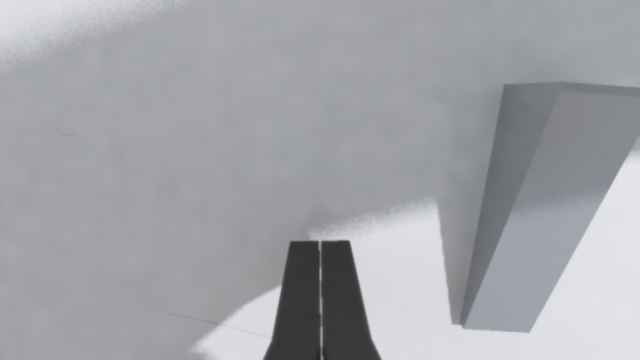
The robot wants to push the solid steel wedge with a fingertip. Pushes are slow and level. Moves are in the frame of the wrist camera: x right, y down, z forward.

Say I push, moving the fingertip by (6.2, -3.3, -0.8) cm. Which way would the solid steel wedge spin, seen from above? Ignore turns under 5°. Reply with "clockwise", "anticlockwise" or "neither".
clockwise

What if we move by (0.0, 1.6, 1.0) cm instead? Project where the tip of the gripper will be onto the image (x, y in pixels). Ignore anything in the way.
(320, 305)
